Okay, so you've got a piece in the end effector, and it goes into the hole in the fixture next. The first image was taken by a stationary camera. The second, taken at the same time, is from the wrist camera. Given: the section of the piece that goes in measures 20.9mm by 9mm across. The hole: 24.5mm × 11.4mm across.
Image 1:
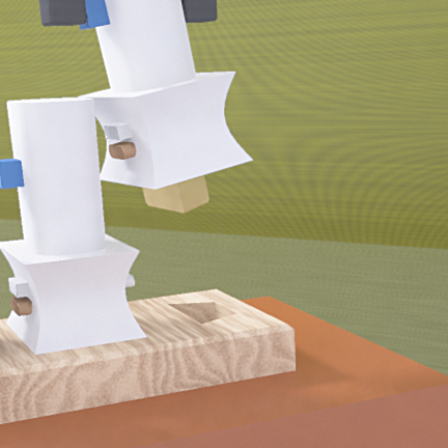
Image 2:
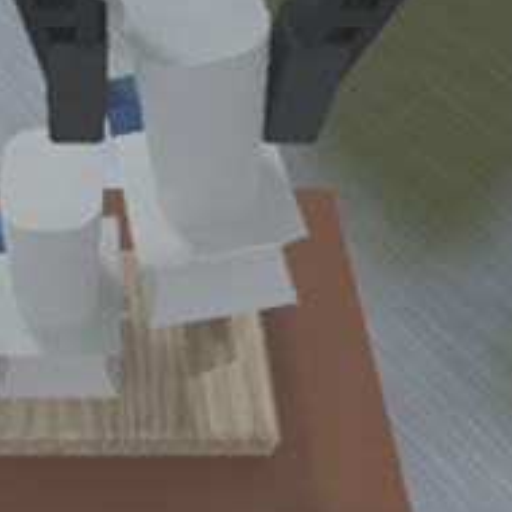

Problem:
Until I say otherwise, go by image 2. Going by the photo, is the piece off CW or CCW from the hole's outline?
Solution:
It's off 6° CCW.
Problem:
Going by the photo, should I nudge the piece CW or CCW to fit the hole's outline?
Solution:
Nudge it 6° CW.
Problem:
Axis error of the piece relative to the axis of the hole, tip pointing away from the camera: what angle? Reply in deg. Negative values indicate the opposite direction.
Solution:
+4
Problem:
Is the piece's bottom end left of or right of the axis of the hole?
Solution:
left
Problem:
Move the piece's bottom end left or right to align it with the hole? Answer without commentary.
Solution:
right
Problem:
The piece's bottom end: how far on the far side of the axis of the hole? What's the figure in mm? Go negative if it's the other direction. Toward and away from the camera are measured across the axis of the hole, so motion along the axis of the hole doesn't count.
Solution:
-1.6
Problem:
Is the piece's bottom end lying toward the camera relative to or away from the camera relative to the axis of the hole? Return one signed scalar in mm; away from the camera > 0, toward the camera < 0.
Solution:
-1.6
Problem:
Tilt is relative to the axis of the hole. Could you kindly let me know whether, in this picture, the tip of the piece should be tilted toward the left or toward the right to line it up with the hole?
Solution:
The tip should be tilted toward the left.
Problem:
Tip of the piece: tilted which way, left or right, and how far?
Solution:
9° to the right
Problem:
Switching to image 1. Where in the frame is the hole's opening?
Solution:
[204, 310]
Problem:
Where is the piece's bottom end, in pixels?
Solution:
[181, 204]
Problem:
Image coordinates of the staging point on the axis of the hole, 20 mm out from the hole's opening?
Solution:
[199, 231]
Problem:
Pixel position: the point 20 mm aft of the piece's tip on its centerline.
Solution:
[162, 121]
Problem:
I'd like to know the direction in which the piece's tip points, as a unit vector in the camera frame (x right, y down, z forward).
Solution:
[0.18, 0.91, 0.37]
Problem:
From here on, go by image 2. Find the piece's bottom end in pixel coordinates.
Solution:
[205, 263]
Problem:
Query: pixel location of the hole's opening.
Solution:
[208, 329]
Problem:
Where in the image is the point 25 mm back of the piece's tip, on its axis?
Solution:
[201, 183]
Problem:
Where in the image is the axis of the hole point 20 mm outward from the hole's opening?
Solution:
[222, 282]
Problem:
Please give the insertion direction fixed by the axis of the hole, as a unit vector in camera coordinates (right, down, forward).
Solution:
[0.00, 0.57, 0.82]
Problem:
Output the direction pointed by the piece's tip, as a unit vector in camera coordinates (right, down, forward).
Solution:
[0.17, 0.55, 0.82]
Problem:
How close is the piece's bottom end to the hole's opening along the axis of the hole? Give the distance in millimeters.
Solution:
27.2 mm
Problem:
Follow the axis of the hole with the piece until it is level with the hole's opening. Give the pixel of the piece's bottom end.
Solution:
[188, 330]
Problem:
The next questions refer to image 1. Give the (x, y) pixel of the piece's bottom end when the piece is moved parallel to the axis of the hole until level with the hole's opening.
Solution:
[188, 313]
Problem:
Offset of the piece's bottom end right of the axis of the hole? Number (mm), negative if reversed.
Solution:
-4.1
